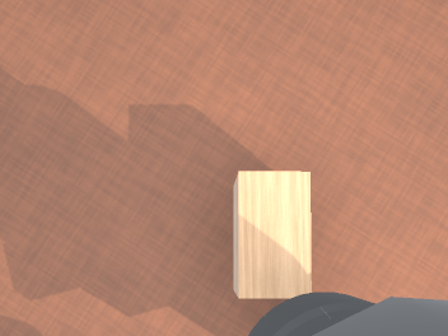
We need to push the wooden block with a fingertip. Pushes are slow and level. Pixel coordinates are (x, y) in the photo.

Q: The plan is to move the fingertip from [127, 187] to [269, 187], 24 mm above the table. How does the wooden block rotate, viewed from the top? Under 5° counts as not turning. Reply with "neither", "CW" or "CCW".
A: CW

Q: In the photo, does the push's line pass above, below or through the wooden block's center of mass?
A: Above it

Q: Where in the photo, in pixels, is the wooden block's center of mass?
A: [268, 236]

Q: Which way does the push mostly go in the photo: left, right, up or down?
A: right
